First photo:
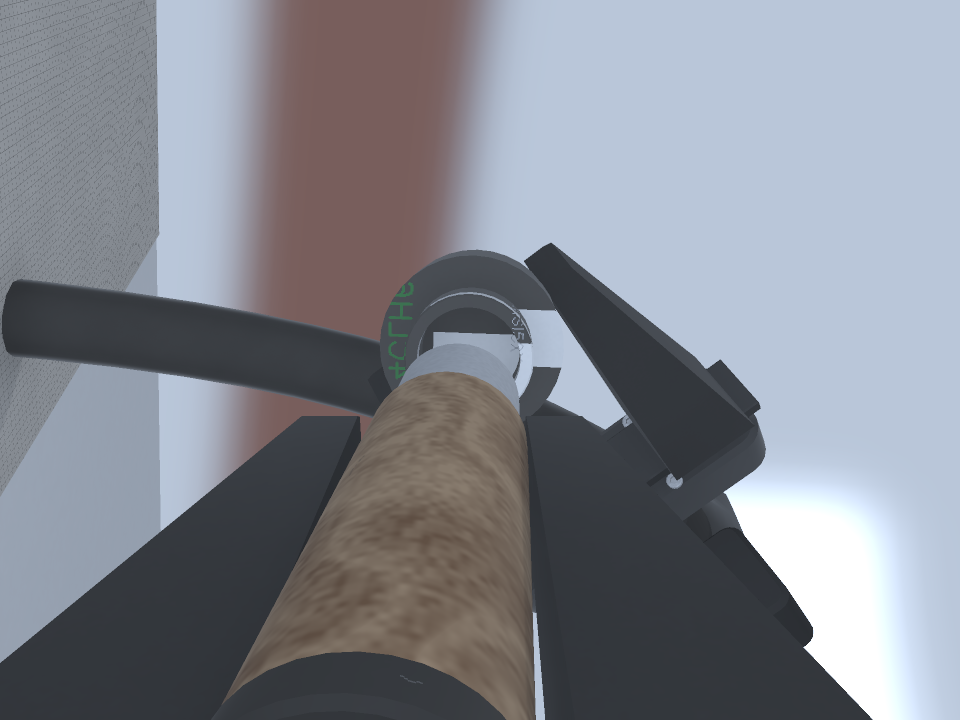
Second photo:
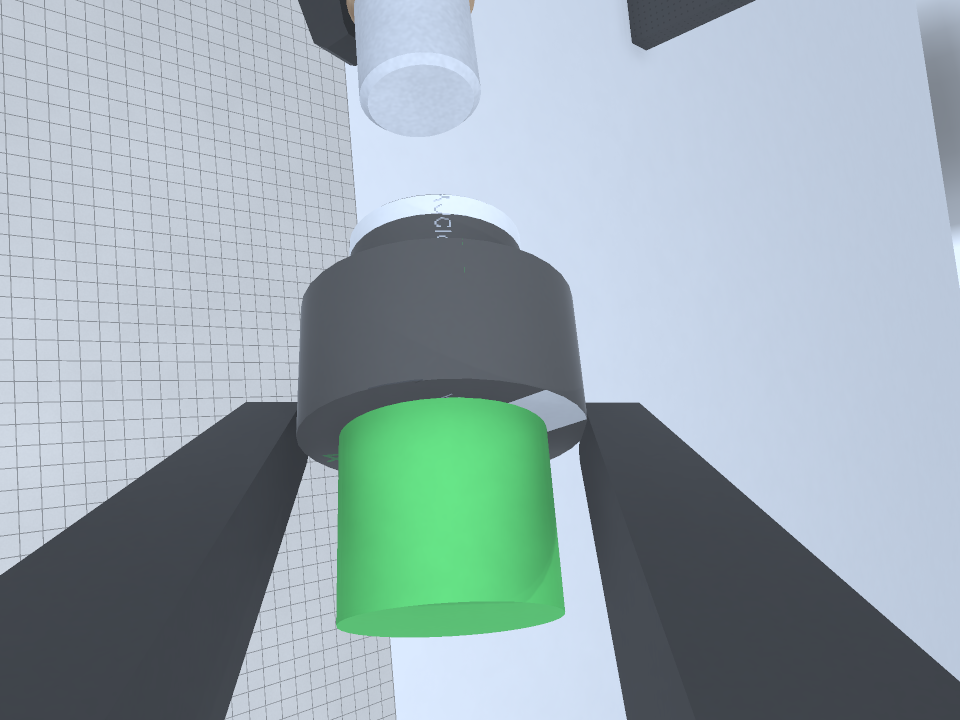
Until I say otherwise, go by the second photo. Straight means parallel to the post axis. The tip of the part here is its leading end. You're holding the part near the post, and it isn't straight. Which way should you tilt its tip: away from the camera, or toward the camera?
toward
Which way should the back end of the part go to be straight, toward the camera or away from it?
Away from the camera, by 3°.
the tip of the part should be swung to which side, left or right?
left
